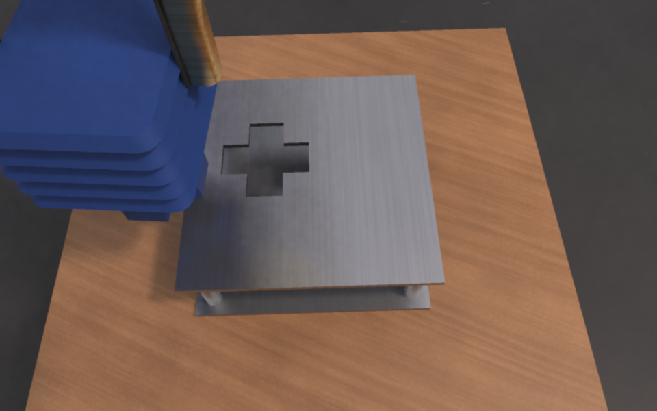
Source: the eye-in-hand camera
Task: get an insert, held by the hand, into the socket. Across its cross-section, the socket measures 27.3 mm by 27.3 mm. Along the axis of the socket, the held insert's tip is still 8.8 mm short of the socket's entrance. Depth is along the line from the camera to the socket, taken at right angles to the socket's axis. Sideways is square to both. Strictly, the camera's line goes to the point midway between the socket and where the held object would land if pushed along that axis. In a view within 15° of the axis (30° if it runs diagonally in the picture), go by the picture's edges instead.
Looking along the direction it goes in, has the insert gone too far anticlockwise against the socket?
No
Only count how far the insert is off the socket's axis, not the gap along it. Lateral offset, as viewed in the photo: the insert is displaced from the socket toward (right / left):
Left
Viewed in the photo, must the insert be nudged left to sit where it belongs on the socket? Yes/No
No
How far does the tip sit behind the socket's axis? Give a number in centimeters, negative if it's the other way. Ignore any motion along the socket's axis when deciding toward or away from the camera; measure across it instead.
-0.08
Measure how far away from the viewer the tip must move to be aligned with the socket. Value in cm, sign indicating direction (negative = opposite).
0.08
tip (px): [159, 180]
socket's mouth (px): [265, 158]
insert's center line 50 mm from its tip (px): [83, 52]
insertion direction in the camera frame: [0.01, 0.47, 0.88]
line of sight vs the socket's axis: 34°
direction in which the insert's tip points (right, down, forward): [0.01, 0.47, 0.88]
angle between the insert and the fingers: 0°
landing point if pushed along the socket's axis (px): [168, 195]
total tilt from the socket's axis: 0°
